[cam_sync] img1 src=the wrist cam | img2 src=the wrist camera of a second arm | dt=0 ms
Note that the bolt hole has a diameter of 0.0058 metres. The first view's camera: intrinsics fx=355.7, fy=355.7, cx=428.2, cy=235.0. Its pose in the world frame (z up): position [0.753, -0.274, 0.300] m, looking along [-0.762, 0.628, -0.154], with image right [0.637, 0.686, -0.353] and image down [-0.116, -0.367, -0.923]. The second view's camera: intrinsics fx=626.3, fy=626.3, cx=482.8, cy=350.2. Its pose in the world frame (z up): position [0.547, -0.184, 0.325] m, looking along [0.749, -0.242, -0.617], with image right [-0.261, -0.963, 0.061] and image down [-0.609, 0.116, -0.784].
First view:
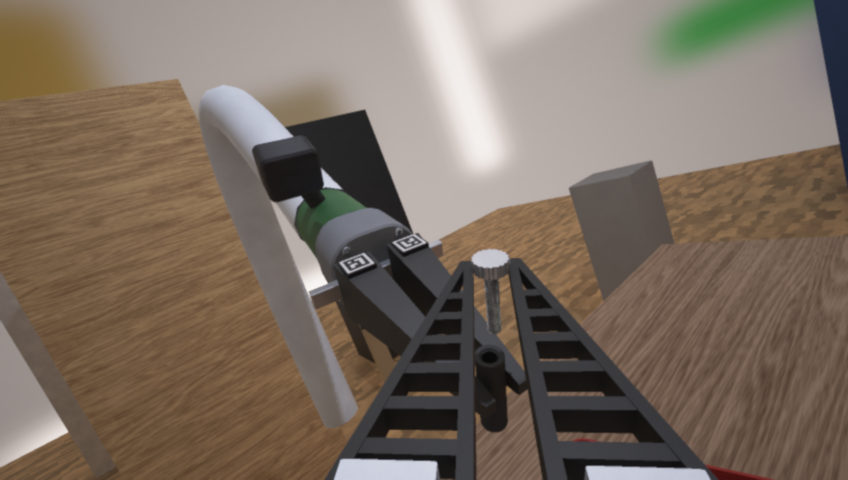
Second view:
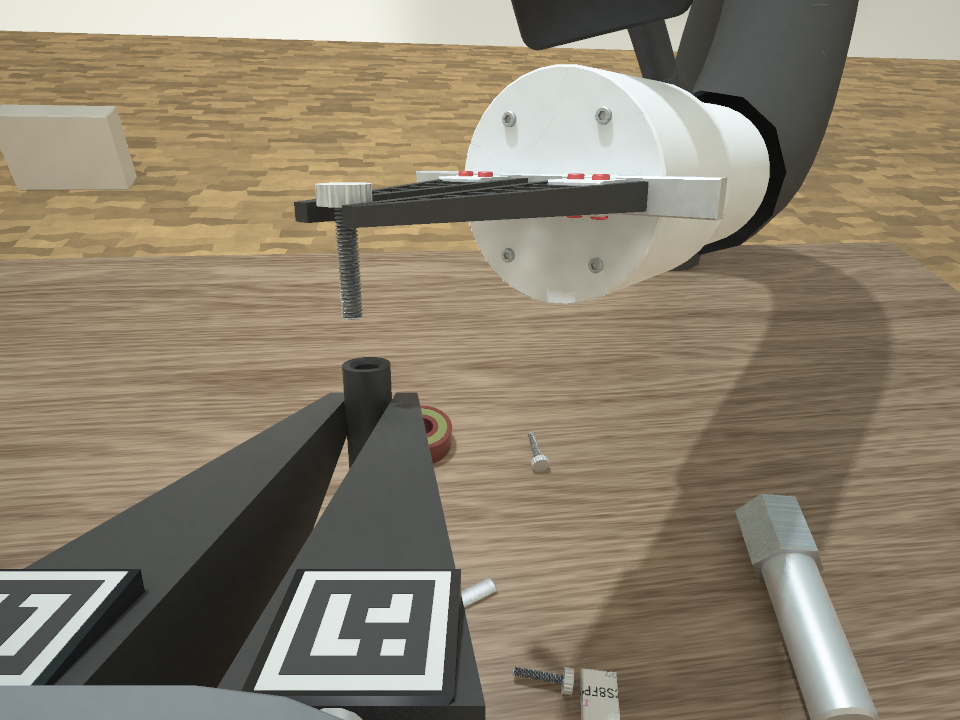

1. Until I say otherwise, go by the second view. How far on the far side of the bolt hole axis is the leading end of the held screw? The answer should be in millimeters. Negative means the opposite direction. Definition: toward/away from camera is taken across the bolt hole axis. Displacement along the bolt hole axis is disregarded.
+1
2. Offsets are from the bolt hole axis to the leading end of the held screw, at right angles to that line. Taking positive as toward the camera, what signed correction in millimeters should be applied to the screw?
+1 mm
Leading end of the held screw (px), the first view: [494, 330]
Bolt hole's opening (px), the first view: [489, 355]
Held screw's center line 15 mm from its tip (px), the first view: [492, 295]
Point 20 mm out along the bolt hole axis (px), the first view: [486, 312]
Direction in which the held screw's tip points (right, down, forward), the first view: [0.13, 0.89, 0.43]
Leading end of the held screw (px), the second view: [352, 317]
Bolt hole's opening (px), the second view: [366, 364]
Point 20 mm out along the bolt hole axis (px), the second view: [361, 279]
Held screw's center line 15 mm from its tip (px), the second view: [348, 252]
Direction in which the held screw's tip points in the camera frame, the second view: [0.00, 0.95, 0.31]
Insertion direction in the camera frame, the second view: [0.00, 0.95, 0.30]
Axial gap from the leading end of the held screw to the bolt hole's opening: 11 mm
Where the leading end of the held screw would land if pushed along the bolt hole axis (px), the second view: [355, 363]
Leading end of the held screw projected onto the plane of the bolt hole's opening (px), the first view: [495, 353]
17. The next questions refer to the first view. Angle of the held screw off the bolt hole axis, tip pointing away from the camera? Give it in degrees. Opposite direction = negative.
0
